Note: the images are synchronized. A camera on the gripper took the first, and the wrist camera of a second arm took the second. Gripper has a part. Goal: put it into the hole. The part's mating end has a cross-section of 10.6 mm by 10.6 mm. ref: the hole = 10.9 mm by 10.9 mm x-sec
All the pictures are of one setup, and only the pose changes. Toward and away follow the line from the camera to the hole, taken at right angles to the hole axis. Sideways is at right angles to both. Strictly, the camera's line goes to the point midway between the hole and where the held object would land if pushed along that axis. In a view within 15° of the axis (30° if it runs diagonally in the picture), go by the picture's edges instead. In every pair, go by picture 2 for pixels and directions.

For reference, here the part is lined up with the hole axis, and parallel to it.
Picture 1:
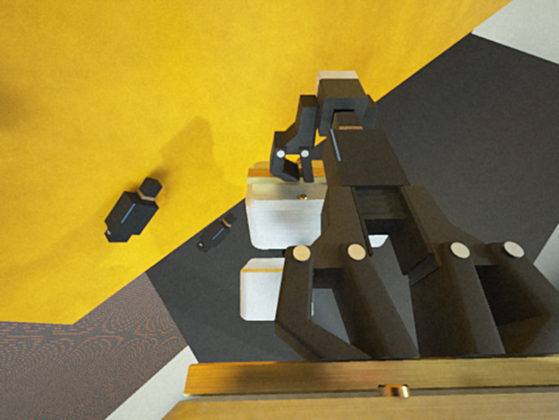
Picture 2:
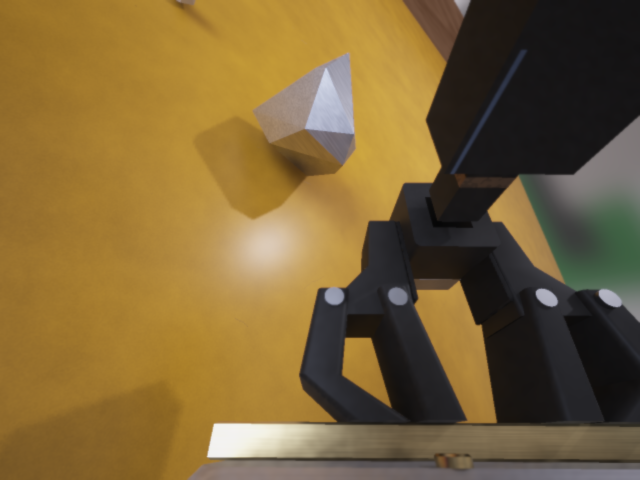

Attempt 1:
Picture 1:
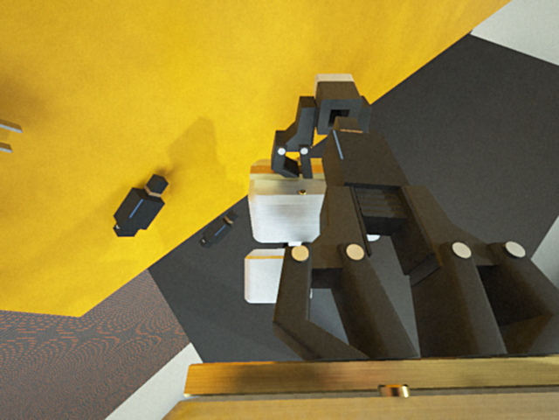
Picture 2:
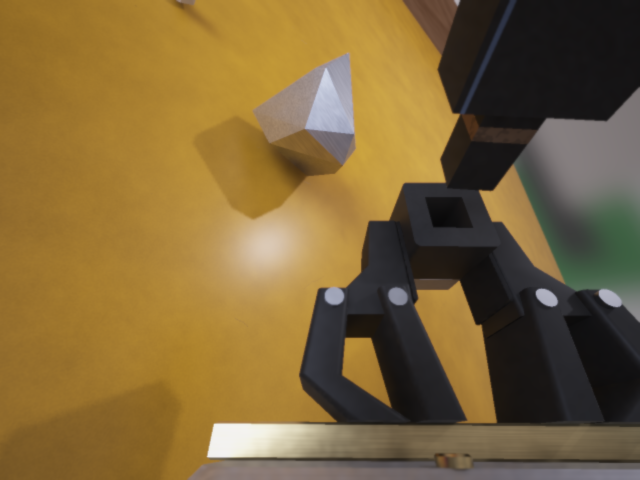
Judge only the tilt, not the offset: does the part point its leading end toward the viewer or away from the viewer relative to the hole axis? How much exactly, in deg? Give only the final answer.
2 degrees toward
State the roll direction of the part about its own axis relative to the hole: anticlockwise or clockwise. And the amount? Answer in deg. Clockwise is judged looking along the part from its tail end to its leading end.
6 degrees clockwise
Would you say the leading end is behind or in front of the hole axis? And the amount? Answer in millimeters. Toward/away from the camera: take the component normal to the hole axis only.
1.9 mm behind
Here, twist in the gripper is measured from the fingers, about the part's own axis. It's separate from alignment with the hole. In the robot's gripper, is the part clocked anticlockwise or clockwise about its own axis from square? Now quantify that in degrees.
6 degrees clockwise
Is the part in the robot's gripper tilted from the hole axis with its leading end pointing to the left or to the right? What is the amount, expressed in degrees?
2 degrees right
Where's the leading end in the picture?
(464, 175)

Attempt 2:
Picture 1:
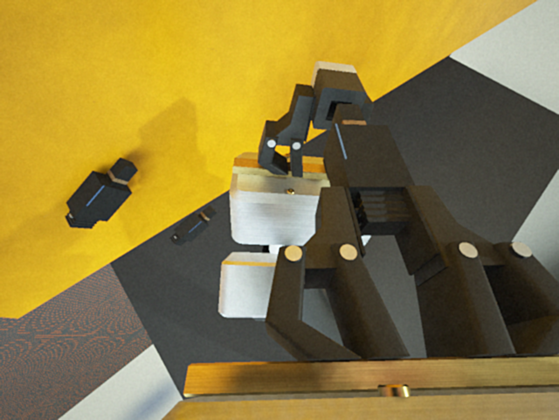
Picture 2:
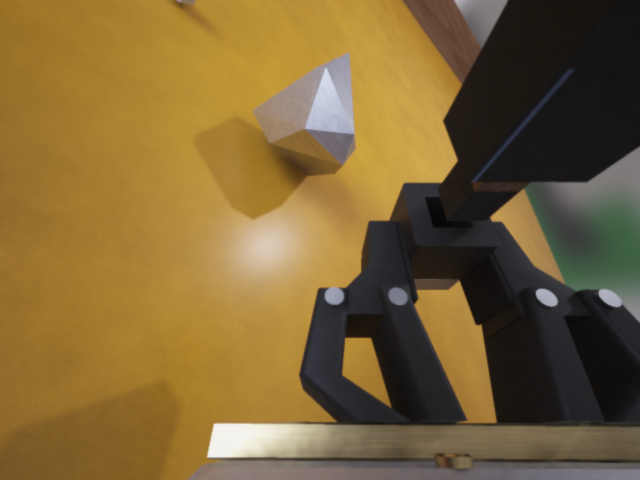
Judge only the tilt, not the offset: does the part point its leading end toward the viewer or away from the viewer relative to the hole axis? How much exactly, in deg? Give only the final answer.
2 degrees away
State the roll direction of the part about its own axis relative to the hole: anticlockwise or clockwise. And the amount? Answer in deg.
3 degrees anticlockwise
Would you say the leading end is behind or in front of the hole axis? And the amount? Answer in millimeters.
2.2 mm behind
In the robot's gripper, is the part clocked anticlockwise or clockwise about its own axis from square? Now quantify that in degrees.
4 degrees clockwise
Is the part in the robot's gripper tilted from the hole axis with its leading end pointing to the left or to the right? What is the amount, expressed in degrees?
5 degrees left
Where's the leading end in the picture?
(460, 205)

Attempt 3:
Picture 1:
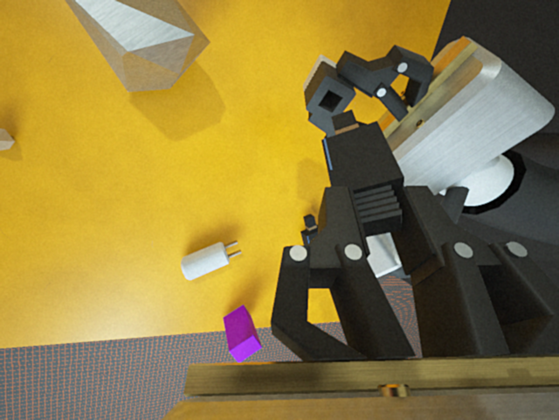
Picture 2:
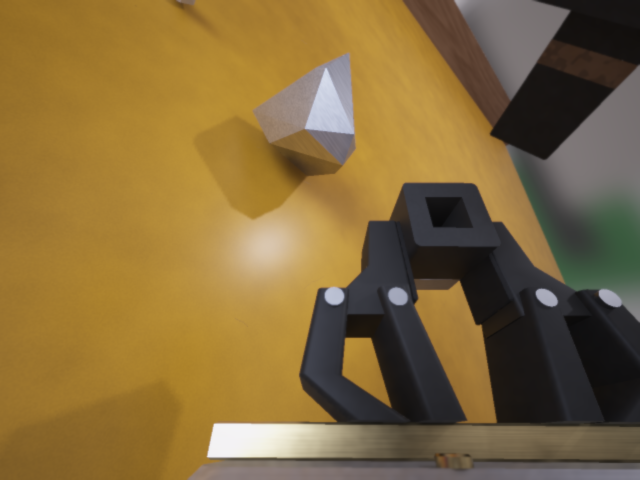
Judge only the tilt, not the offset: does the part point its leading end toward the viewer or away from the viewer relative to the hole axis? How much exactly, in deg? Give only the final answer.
1 degree away
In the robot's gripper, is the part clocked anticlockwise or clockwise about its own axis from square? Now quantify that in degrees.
23 degrees anticlockwise
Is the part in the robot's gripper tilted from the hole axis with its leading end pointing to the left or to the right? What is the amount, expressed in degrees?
1 degree left
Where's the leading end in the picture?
(525, 134)

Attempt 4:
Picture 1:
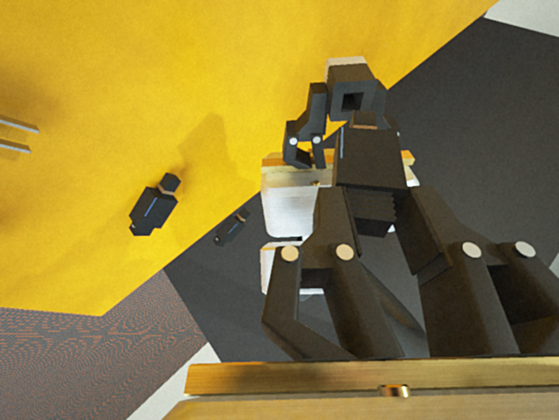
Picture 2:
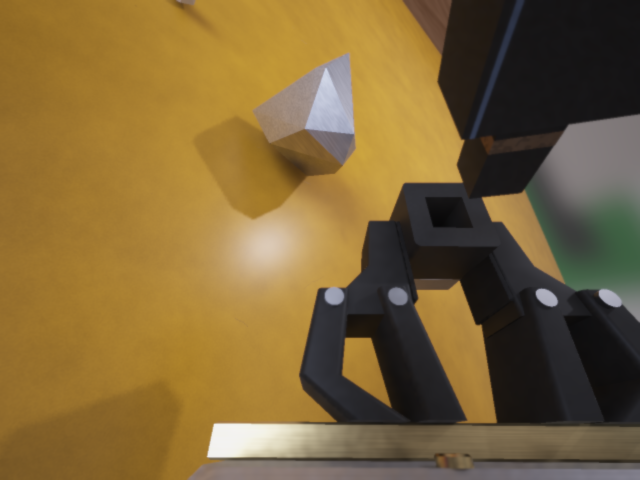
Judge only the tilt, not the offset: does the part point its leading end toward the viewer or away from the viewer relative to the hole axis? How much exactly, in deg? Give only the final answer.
8 degrees away
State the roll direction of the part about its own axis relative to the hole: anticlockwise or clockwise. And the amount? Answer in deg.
0 degrees
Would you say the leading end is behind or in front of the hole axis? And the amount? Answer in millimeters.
0.0 mm
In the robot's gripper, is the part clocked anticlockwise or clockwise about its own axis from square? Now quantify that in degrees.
3 degrees anticlockwise
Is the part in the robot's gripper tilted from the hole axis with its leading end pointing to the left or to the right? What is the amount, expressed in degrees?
8 degrees right
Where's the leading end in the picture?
(486, 179)

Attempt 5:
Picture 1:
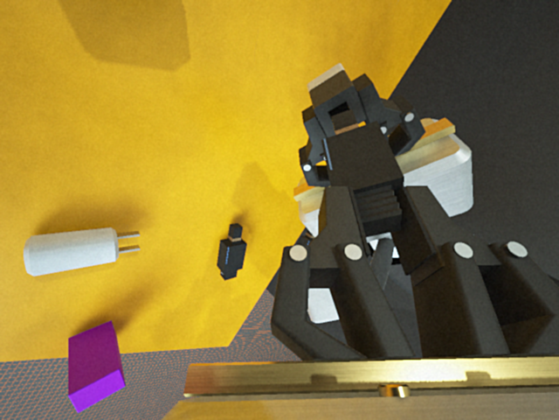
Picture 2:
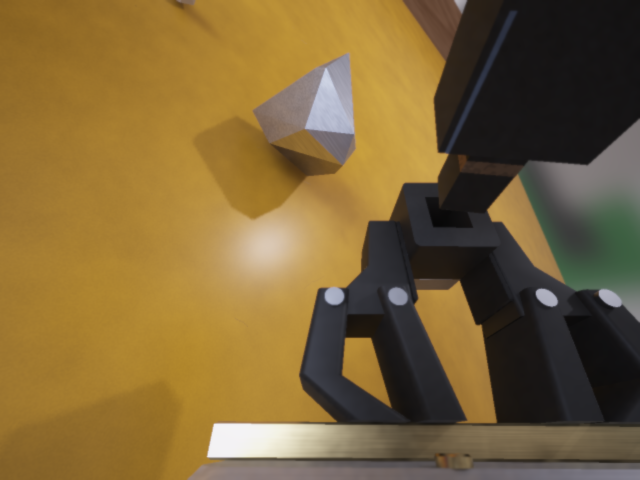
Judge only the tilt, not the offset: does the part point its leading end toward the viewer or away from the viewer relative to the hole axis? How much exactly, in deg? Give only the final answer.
3 degrees away
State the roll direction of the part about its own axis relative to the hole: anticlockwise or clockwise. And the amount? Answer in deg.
10 degrees clockwise
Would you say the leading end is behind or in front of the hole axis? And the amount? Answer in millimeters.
0.0 mm
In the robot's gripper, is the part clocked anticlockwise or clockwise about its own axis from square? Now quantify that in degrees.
23 degrees anticlockwise
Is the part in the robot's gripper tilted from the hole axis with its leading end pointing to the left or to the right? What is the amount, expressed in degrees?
1 degree right
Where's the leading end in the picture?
(458, 195)
